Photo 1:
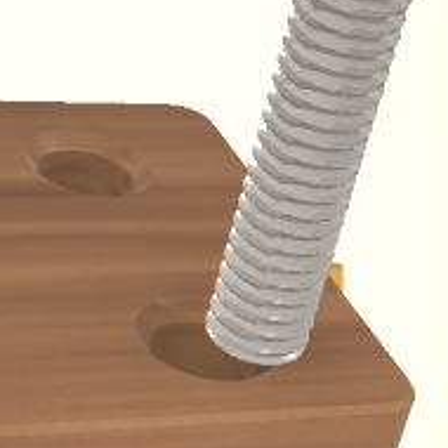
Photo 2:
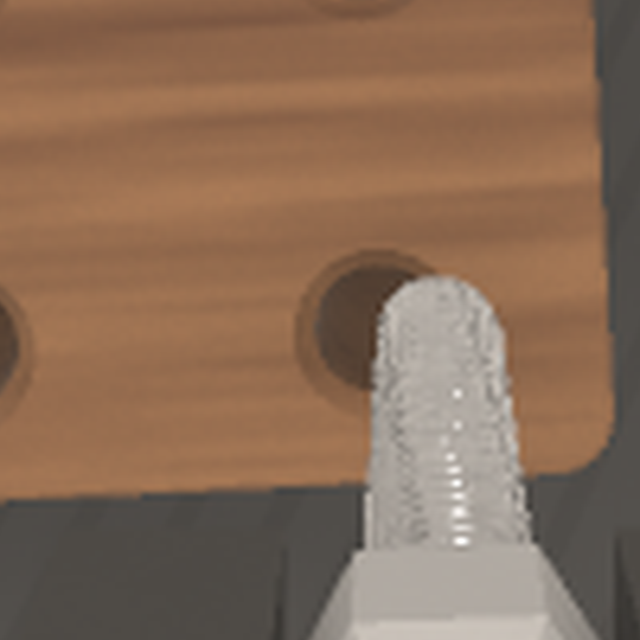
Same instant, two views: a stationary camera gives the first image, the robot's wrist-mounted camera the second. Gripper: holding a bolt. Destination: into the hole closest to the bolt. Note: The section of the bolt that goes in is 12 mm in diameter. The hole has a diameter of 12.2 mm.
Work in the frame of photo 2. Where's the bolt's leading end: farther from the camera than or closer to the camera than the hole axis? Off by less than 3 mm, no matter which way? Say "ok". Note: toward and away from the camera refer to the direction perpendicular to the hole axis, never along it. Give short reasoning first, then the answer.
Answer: Photo 2: leading end at (438, 336), hole at (378, 334)
Photo 1: leading end at (254, 336), hole at (206, 338)
Let g be the gap along the axis, d the offset away from photo 2's camera, and s the offset to the right in photo 2
s ≈ 5.8 mm
In photo 2 it looks 0.1 mm out along the axis: 0.3 g + 0.95 d - 0.05 s = 0.1
In photo 1 it looks 1.6 mm out along the axis: 0.85 g - 0.45 d + 0.27 s = 1.6
Solving: g = 0.2 mm, d = 0.3 mm
Answer: ok
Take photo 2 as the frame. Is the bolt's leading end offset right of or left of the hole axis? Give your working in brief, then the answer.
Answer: Leading end at (438, 336), hole at (378, 334)
Gap along the axis ≈ 0.3 mm
Pushed straight in, it lands at (438, 335)
Its miss has a component of 60.5 px right
Scale that way ≈ 10.53 px/mm
Offset = 60.5 / 10.53 = 5.7 mm
Answer: right
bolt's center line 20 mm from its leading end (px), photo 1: (298, 185)
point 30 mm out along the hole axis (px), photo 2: (376, 453)
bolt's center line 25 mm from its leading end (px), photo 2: (442, 438)
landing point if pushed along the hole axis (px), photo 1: (254, 338)
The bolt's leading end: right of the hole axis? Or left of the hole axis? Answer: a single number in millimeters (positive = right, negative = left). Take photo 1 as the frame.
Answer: 5.1
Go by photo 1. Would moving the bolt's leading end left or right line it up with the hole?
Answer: left
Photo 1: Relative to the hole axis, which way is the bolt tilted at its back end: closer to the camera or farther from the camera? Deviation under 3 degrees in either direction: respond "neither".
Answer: neither
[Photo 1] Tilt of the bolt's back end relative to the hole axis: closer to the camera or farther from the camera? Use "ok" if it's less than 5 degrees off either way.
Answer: ok
